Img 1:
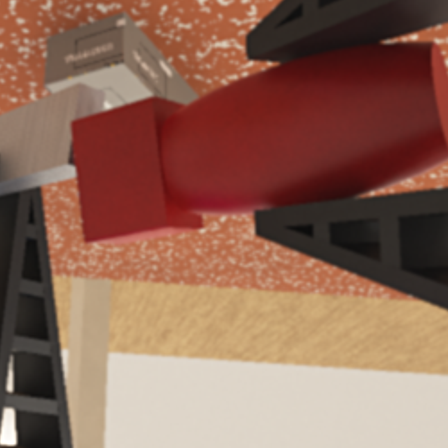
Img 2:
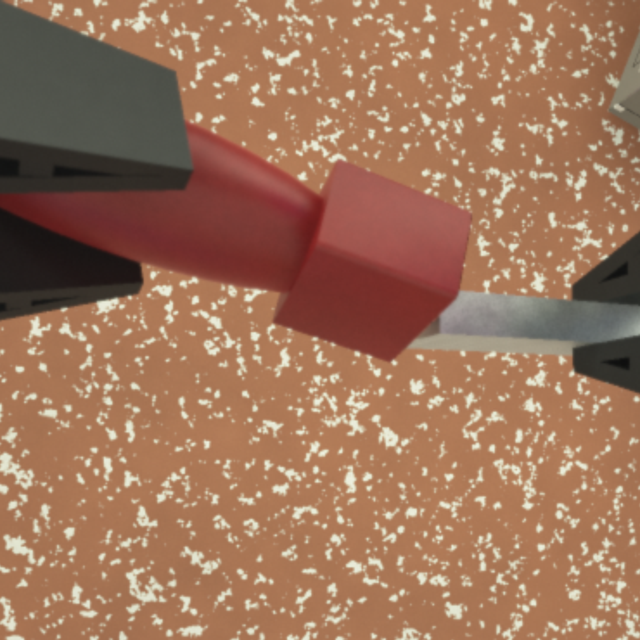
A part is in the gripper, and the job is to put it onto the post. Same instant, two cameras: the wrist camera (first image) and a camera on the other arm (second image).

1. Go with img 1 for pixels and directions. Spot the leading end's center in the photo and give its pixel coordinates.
[96, 183]

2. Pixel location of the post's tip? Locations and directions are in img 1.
[86, 127]

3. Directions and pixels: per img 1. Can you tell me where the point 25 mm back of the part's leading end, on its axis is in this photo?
[206, 157]

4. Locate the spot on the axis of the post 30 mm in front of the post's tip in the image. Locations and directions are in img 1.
[184, 96]

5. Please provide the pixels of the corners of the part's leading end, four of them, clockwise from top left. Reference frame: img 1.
[68, 120], [108, 128], [122, 244], [82, 243]

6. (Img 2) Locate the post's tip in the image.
[411, 319]

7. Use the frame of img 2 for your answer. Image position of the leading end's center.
[428, 293]

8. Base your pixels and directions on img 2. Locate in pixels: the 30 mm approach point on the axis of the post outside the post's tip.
[225, 308]

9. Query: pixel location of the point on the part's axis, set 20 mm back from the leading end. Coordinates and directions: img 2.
[296, 244]

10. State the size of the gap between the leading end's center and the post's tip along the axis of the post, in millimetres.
3.6

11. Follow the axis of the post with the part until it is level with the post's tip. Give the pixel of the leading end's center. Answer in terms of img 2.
[450, 295]

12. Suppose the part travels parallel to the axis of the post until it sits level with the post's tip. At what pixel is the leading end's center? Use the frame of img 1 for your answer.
[86, 186]

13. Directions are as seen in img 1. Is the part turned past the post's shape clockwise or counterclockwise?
counterclockwise

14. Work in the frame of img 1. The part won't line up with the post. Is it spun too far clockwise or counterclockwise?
It's spun 13.8° too far counterclockwise.

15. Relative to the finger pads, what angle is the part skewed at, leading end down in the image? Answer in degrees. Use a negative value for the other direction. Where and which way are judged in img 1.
+5.9

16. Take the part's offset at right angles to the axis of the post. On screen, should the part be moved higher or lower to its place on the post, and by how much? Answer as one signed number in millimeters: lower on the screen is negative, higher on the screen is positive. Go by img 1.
+11.5 mm

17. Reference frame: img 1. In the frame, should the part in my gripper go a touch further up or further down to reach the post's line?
up

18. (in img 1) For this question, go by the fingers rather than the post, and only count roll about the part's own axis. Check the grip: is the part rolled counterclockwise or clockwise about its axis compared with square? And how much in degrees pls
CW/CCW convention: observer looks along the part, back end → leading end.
1.3° clockwise

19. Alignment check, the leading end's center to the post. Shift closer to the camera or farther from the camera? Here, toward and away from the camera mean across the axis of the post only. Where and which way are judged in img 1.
Farther

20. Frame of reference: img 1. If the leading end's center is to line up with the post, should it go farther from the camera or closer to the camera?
Farther

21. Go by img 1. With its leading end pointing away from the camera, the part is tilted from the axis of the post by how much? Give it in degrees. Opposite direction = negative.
-19.5

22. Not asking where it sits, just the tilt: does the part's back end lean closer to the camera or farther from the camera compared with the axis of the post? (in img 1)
Farther
